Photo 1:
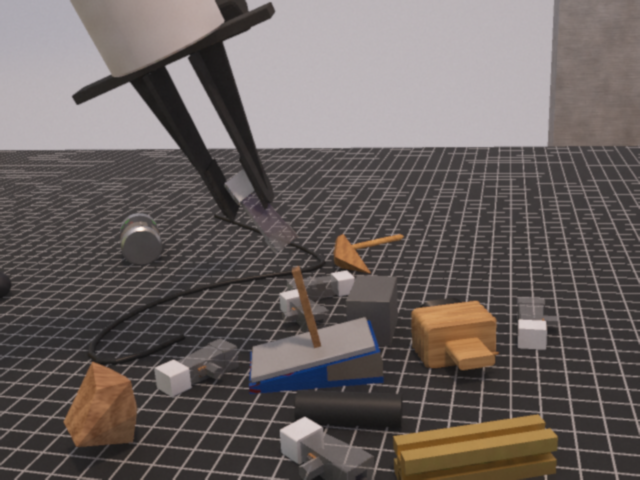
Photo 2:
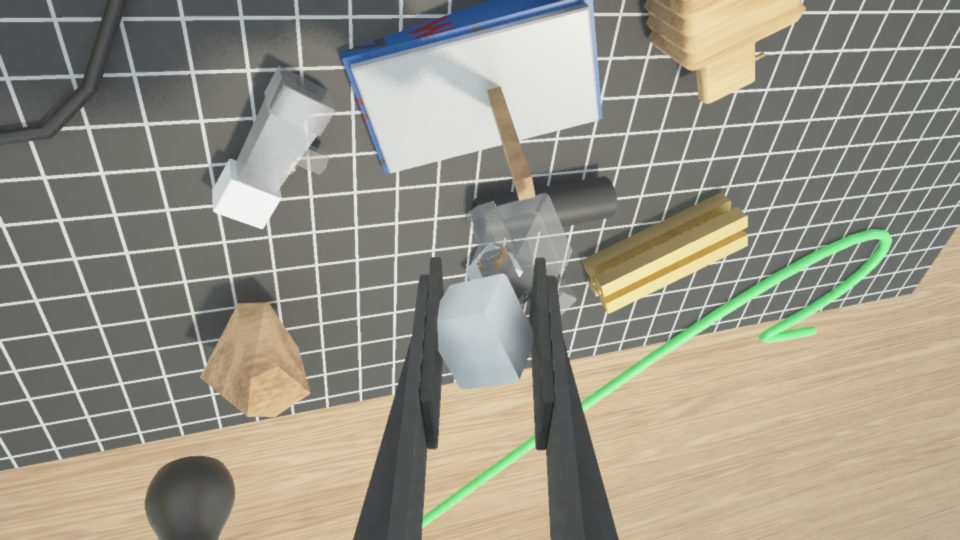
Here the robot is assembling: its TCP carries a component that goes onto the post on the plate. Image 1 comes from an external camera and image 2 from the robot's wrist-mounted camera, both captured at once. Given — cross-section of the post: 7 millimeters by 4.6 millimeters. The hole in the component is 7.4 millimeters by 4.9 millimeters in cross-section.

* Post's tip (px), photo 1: (295, 268)
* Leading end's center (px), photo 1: (286, 245)
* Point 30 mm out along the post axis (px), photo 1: (282, 222)
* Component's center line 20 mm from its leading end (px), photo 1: (265, 218)
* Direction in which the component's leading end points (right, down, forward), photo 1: [0.62, 0.79, 0.06]
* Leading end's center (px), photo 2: (533, 229)
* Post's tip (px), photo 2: (525, 189)
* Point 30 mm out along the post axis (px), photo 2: (549, 262)
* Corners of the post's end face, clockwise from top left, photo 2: (515, 180), (531, 176), (535, 197), (519, 201)
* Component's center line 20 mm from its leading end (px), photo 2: (512, 271)
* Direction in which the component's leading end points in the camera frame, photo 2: [0.31, -0.54, 0.79]
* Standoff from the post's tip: 16.1 mm
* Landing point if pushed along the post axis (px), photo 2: (521, 192)
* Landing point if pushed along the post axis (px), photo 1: (293, 269)

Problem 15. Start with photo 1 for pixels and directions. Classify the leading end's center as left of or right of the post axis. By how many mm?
1.2 mm left

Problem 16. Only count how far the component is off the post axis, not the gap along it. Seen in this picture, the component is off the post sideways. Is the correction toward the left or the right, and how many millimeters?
Toward the right, 1.2 mm

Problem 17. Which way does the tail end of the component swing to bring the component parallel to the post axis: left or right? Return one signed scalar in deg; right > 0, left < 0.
22

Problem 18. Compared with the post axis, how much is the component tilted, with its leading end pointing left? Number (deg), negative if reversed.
-22

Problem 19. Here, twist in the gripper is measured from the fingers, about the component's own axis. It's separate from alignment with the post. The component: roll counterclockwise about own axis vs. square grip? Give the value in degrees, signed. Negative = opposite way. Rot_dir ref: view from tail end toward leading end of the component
25

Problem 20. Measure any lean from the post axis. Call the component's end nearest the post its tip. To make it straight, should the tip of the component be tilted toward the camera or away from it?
The tip should be tilted 16° away from the camera.

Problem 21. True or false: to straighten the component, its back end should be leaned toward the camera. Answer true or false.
true

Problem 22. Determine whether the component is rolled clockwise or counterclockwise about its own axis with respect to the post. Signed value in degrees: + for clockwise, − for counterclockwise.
-15
